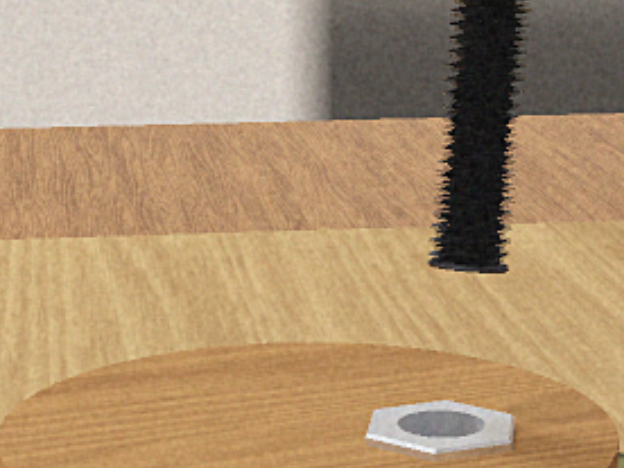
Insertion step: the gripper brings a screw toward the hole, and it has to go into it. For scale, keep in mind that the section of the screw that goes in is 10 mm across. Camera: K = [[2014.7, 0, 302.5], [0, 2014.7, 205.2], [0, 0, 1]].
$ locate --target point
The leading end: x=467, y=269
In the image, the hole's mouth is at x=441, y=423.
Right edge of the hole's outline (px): x=485, y=424
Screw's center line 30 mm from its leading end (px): x=490, y=16
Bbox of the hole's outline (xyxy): [397, 410, 485, 437]
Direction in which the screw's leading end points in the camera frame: [-0.09, 0.99, 0.05]
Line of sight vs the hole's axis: 72°
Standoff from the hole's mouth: 17.7 mm
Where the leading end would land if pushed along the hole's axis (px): x=465, y=412
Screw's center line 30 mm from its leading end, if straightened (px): x=471, y=17
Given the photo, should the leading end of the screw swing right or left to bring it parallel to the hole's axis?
Right
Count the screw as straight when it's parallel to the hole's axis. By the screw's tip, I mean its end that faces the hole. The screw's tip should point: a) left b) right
b
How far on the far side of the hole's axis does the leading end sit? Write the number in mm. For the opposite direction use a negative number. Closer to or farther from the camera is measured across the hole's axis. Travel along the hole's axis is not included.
4.7
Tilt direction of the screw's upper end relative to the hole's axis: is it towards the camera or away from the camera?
Away
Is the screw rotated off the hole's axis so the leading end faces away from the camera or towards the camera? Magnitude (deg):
Towards, 9°
